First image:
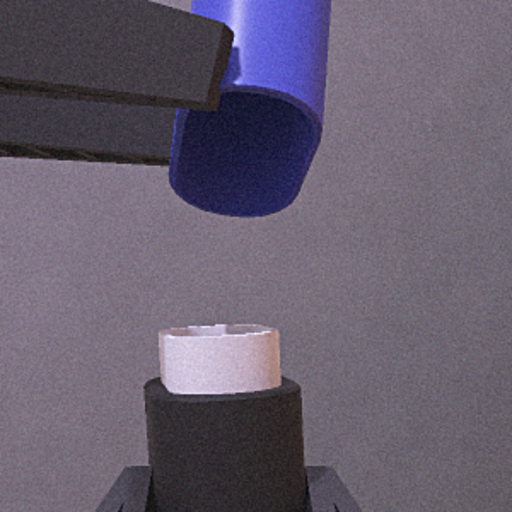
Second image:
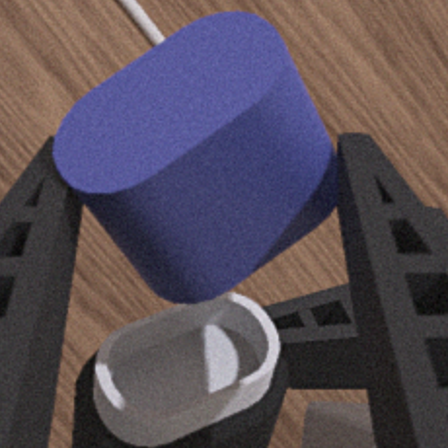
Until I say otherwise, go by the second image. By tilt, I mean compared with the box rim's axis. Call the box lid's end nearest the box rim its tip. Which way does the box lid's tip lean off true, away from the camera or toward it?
Away
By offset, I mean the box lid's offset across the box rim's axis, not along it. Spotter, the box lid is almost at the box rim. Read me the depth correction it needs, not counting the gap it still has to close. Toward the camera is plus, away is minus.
+8.1 mm
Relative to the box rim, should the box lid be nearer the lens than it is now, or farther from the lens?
Nearer
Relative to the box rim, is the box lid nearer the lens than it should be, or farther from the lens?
Farther
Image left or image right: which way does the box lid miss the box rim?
Image right
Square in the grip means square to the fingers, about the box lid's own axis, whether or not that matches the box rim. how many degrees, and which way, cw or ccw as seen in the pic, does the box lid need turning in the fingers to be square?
28° cw
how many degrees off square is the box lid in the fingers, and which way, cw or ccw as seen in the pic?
28° ccw
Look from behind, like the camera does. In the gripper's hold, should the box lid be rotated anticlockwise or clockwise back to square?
It should be rotated clockwise by 28 degrees.
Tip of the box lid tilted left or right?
Right
